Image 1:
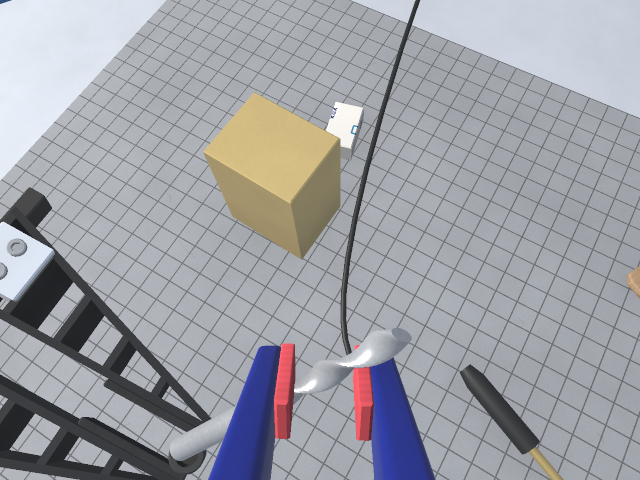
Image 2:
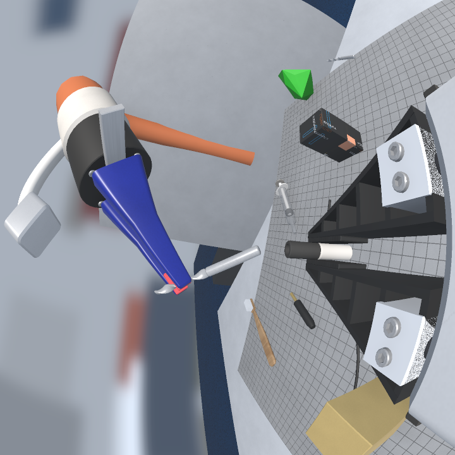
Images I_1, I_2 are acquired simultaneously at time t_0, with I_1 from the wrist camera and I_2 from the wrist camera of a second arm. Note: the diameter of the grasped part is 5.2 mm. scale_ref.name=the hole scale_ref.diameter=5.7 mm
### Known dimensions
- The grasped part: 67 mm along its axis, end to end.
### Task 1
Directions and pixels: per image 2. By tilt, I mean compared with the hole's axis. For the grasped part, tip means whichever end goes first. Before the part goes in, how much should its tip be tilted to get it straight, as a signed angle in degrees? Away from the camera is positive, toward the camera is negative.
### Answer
+24.2°
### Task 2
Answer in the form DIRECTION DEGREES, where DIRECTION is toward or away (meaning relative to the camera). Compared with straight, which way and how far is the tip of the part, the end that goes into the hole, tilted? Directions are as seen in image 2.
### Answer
toward 24.2
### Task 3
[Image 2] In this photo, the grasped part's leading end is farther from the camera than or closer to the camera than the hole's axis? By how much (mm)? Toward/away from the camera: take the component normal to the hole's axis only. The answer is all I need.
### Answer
1.8 mm closer
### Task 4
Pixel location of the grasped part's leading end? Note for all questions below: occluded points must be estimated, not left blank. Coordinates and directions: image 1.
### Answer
(178, 449)
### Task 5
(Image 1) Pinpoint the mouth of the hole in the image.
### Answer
(186, 455)
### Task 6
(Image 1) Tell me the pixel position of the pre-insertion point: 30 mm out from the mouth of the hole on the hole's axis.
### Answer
(179, 460)
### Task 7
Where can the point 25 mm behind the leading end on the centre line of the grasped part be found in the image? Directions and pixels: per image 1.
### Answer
(243, 416)
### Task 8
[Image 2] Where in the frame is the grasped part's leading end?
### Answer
(259, 249)
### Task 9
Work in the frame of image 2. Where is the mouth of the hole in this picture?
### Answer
(287, 249)
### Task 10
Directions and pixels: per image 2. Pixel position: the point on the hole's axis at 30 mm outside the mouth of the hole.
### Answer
(230, 245)
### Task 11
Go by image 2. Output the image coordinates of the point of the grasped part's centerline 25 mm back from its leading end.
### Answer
(215, 268)
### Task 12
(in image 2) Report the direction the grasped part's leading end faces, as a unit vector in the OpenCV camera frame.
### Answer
[0.87, -0.43, -0.24]
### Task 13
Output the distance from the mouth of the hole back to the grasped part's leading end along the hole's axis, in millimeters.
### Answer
15.6
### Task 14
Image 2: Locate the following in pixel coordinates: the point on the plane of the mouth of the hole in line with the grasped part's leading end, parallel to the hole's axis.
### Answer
(288, 251)
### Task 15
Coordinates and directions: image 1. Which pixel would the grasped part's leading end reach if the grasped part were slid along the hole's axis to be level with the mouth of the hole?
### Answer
(182, 448)
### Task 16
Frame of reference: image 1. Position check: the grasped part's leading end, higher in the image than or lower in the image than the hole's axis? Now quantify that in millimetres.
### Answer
1.7 mm higher
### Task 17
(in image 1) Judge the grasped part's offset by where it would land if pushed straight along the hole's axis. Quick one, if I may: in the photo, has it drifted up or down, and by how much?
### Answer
Up, 1.7 mm
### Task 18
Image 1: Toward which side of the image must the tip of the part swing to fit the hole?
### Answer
Right
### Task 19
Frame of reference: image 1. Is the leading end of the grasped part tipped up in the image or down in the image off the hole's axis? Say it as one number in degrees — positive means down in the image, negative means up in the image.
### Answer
15.3
